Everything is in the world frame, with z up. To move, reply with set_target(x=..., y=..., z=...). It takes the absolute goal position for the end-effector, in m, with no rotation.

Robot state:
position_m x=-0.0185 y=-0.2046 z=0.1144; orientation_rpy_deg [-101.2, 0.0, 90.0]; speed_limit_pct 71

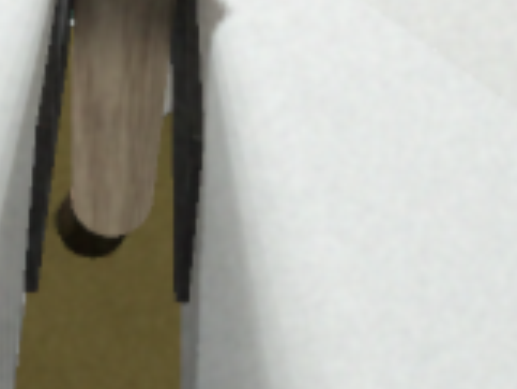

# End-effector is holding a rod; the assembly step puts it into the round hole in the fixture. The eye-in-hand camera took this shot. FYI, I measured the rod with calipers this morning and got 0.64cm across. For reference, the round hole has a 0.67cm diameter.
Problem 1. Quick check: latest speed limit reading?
71%
